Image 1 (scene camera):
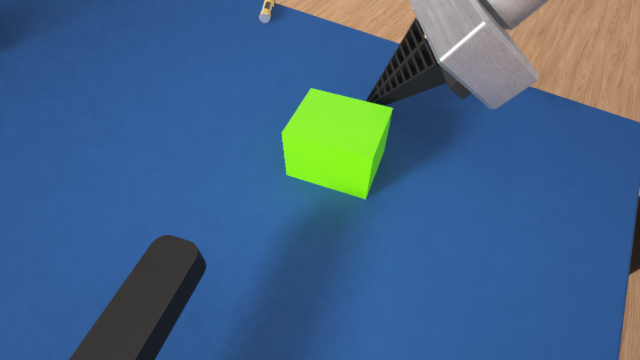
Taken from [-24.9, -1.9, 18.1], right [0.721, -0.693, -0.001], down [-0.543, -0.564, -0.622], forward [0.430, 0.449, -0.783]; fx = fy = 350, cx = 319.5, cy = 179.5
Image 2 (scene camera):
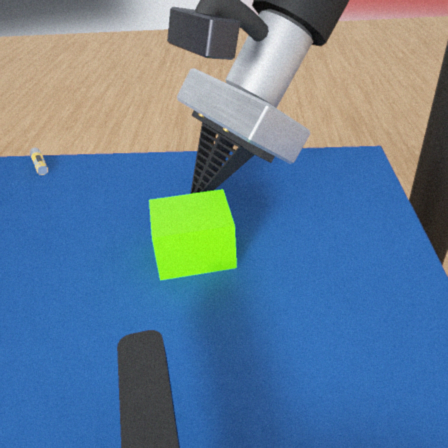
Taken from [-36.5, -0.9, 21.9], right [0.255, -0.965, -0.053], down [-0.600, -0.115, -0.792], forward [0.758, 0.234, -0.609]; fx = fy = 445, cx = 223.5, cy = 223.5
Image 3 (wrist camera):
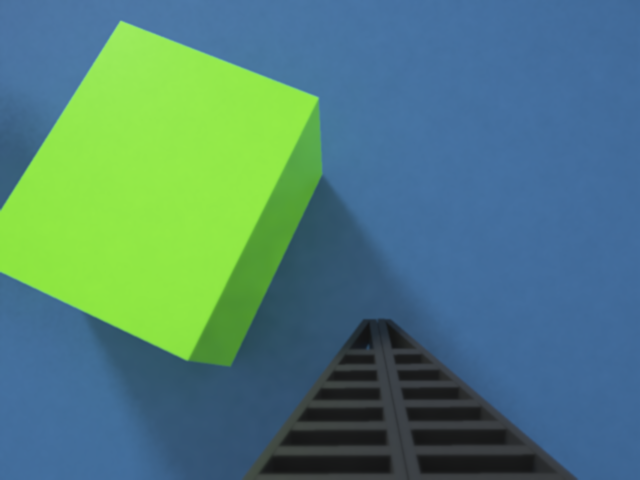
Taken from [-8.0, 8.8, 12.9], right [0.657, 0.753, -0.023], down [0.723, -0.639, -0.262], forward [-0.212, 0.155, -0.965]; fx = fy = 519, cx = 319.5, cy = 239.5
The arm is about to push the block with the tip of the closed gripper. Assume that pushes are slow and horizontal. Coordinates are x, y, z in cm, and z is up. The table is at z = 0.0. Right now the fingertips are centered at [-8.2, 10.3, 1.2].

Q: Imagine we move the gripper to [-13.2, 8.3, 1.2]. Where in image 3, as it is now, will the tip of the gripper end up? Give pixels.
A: [173, 226]

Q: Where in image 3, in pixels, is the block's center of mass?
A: [180, 207]

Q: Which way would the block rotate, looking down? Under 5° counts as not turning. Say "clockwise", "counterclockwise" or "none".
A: clockwise
